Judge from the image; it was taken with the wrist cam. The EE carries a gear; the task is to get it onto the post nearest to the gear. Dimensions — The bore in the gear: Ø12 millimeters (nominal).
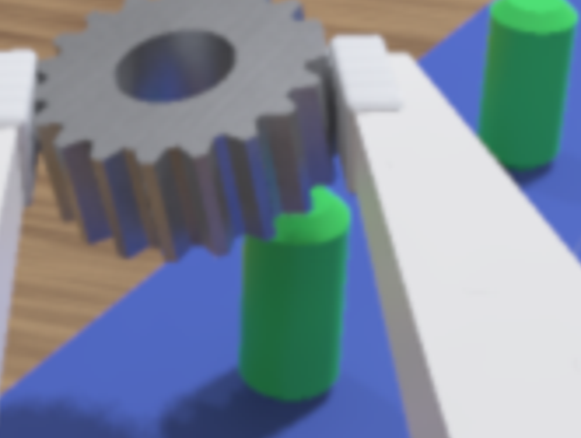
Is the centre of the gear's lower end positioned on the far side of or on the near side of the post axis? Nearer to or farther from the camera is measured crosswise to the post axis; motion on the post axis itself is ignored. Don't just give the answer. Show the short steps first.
Leading end at (197,162), post at (297,198)
Gap along the axis ≈ 7.8 mm
Pushed straight on, it lands at (196,228)
Its miss has a component of 34.4 px to the near side
Scale that way ≈ 5.4 px/mm
Offset = 34.4 / 5.4 = 6.4 mm
=> near side
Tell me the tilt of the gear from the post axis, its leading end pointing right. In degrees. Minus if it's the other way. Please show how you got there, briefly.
Leading end at (197,162)
10 mm back along its center line: (178,81)
If it were straight, that would be at (198,74)
The difference has a component of 19.5 px left
At about 10.39 px/mm, that's 19.5 / 10.39 = 1.9 mm
Its back end leans asin(1.9 / 10) = 11° that way, so its leading end points right
=> 11
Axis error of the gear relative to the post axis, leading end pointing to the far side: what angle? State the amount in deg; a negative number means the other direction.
7
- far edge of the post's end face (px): (297,179)
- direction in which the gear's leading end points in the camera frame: [0.18, 0.82, 0.54]
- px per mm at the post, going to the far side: 5.2
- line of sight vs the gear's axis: 53°
